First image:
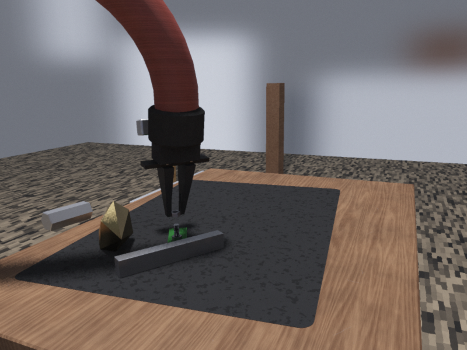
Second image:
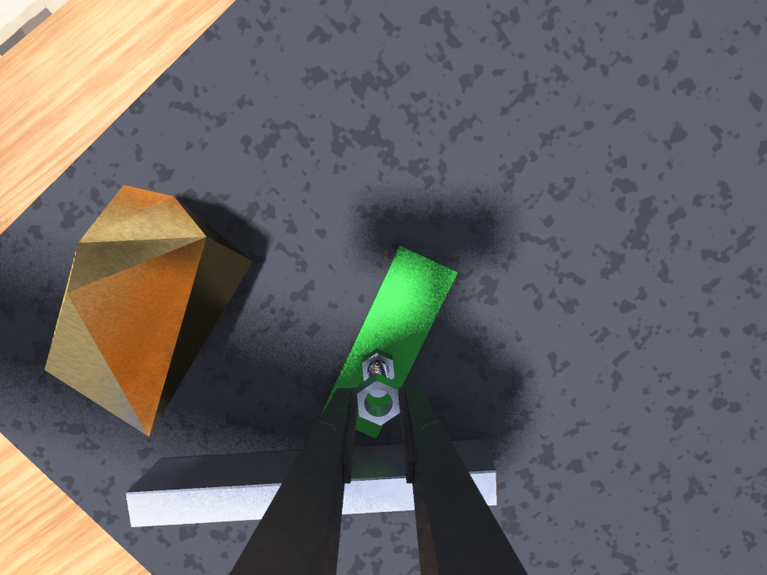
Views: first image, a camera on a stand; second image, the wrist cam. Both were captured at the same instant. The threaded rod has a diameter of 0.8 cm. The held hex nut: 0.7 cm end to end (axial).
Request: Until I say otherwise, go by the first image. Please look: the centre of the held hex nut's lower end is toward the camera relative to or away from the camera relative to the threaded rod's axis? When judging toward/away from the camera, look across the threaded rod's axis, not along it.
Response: away
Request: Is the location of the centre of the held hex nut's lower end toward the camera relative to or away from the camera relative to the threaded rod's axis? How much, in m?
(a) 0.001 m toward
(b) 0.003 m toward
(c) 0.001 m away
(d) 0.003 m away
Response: d
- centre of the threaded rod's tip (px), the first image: (176, 224)
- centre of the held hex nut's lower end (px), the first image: (175, 216)
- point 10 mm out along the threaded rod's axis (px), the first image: (176, 217)
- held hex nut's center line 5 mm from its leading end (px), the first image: (175, 213)
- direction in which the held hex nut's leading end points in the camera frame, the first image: [0.01, 0.97, 0.22]
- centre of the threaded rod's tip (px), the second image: (378, 388)
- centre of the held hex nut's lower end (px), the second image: (378, 393)
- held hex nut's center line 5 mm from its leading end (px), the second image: (378, 400)
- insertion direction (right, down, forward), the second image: [0.00, -0.12, 0.99]
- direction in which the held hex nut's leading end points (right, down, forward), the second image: [0.00, -0.12, 0.99]
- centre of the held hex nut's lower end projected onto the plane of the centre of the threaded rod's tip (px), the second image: (378, 380)
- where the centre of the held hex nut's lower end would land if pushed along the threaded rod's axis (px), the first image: (175, 223)
